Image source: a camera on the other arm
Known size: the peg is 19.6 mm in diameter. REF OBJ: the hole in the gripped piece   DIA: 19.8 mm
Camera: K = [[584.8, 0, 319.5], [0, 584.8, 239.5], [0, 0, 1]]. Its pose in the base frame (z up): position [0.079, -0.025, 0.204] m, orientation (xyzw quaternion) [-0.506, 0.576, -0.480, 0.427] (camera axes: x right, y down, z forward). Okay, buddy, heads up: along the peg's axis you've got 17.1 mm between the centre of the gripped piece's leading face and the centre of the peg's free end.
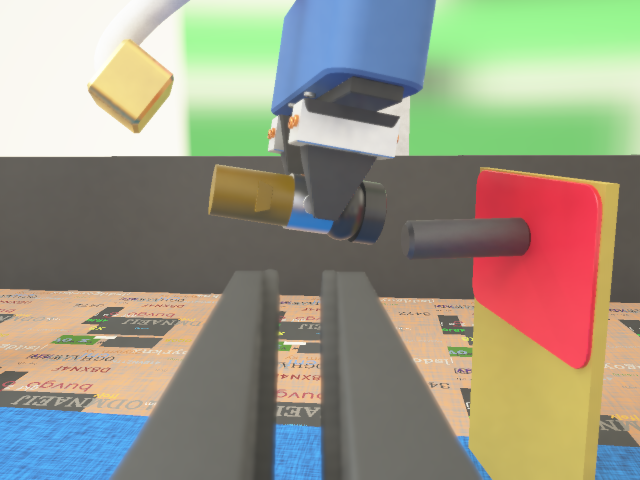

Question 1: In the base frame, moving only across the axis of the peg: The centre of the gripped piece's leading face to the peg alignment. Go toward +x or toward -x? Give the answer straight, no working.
+x

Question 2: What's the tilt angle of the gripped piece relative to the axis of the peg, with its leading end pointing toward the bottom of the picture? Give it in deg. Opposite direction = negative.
9.2

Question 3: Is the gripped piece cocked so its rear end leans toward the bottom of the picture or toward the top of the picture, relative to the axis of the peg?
up

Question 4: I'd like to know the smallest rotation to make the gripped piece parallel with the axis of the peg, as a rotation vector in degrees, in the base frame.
[-10, 0, -6]

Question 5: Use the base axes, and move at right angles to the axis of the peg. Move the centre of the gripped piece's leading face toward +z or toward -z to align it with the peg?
-z

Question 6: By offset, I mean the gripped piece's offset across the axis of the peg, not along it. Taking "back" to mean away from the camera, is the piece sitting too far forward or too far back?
too far forward

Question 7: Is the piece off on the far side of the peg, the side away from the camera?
No

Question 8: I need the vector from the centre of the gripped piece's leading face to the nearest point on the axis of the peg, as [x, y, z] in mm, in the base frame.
[7.4, 0.1, -14.5]

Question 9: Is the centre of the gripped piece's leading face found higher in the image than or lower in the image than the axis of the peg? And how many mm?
13 mm higher

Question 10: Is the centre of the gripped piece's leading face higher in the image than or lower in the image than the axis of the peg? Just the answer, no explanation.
higher

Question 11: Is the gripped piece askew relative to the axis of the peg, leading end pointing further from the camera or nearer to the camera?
further

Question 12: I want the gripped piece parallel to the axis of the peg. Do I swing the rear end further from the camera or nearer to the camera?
further

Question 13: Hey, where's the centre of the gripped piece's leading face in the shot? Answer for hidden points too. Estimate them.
(375, 214)

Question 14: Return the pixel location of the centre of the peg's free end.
(405, 240)

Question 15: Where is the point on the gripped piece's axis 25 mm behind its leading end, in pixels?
(324, 206)

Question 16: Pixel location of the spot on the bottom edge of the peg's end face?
(405, 255)

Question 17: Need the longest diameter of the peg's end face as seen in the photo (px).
31

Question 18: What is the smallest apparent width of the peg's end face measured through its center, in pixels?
9

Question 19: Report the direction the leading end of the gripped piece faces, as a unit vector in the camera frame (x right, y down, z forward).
[0.96, 0.13, 0.26]

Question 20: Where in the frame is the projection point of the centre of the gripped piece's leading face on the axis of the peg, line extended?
(371, 241)

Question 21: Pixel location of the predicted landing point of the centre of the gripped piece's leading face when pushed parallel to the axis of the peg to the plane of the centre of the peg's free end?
(410, 213)
